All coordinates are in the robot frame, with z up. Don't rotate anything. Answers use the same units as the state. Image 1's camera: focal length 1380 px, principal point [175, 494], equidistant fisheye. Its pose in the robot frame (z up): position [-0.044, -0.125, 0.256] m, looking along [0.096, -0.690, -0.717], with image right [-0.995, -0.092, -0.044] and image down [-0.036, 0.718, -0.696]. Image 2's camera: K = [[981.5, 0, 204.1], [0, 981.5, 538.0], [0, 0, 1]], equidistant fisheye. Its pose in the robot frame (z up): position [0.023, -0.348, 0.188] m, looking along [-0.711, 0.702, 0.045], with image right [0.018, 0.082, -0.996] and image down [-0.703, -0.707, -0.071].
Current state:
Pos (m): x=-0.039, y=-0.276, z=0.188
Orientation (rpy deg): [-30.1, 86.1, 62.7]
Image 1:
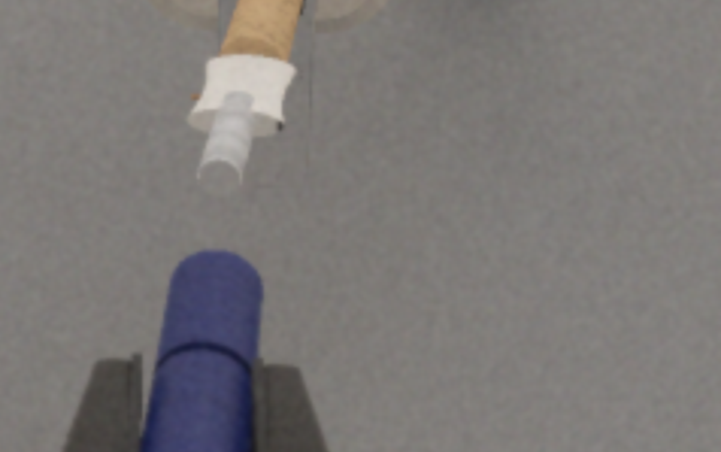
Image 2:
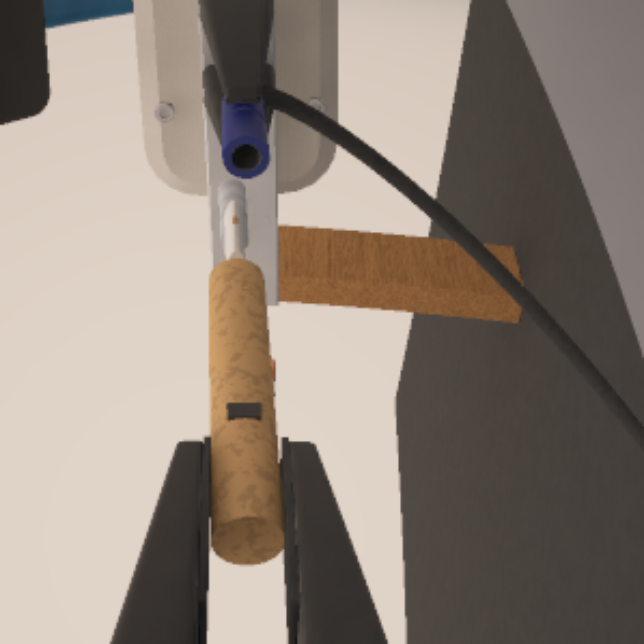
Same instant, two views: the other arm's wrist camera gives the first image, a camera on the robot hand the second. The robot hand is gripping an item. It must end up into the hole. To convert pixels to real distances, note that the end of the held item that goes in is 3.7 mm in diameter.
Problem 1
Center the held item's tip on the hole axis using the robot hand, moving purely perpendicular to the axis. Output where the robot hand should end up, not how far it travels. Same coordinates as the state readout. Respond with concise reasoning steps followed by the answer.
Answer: Now at x=-0.039, y=-0.276, z=0.188
Move by x=-0.001, y=0.000, z=-0.002
x: -0.039 - 0.001 = -0.040
y: -0.276 + 0.000 = -0.276
z: 0.188 - 0.002 = 0.186
Answer: x=-0.040, y=-0.276, z=0.186

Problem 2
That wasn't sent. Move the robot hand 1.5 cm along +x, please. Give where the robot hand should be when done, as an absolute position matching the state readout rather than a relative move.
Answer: x=-0.024, y=-0.276, z=0.188
